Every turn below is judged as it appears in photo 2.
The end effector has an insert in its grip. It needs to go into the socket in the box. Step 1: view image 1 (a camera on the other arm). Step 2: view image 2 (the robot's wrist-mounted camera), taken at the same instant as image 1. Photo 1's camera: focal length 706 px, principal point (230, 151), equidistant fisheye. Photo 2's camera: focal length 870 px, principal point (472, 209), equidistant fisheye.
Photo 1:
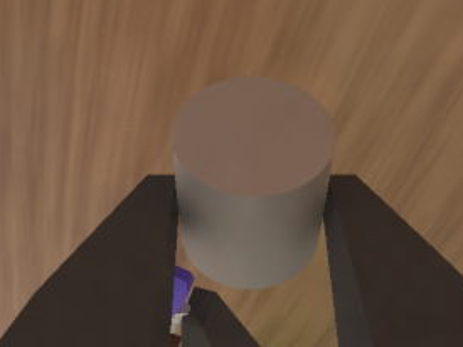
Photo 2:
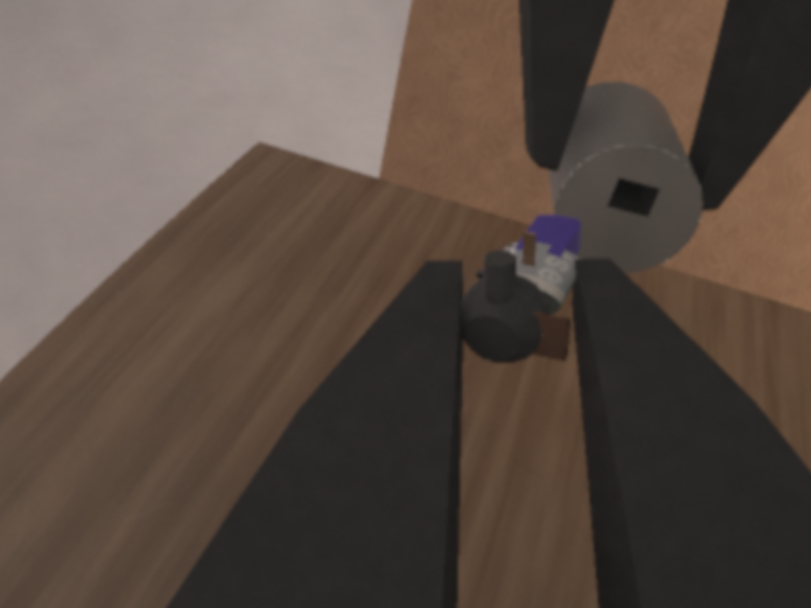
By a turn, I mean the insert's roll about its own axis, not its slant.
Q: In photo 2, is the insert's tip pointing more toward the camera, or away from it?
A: away
